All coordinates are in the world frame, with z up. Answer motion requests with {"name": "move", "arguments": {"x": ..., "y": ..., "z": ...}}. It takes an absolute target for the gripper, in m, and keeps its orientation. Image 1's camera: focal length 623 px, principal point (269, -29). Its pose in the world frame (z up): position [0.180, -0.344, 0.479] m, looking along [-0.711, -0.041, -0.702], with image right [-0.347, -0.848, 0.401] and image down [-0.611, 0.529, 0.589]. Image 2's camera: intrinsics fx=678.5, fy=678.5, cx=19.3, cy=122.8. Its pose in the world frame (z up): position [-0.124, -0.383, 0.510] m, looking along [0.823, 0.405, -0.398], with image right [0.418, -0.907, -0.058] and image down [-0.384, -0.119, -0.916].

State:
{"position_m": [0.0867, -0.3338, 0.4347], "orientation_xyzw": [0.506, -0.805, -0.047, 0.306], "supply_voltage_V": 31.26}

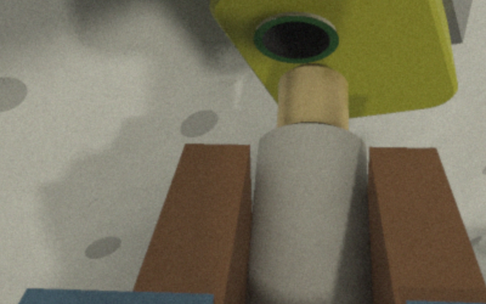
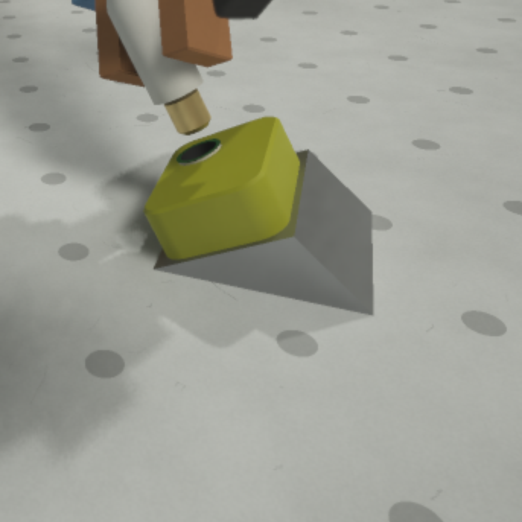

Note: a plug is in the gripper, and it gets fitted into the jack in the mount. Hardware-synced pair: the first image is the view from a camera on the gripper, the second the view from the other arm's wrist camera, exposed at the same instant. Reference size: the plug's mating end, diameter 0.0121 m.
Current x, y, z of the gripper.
[0.0867, -0.3338, 0.4347]

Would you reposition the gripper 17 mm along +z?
{"name": "move", "arguments": {"x": 0.0867, "y": -0.3338, "z": 0.4517}}
